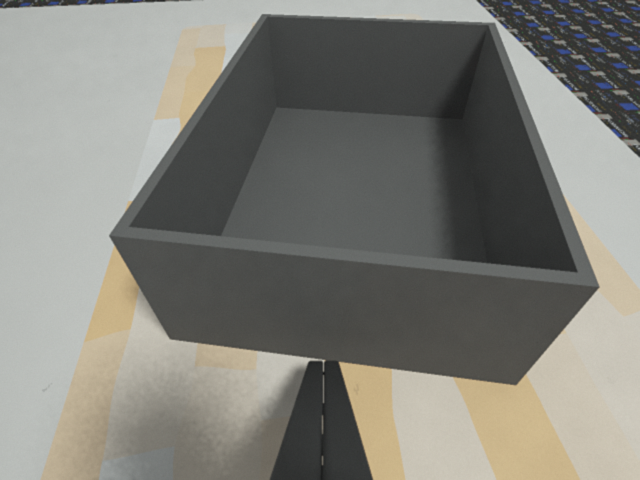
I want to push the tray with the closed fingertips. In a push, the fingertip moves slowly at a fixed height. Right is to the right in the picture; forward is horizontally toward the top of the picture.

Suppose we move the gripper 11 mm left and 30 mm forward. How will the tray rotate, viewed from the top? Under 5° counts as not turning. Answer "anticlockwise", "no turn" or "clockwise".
clockwise

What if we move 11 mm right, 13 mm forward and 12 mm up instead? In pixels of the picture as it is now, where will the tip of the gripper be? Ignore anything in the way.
(355, 310)

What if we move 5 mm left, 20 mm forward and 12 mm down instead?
(309, 329)

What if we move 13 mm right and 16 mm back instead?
(366, 415)

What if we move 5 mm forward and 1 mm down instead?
(323, 352)

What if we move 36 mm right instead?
(432, 364)
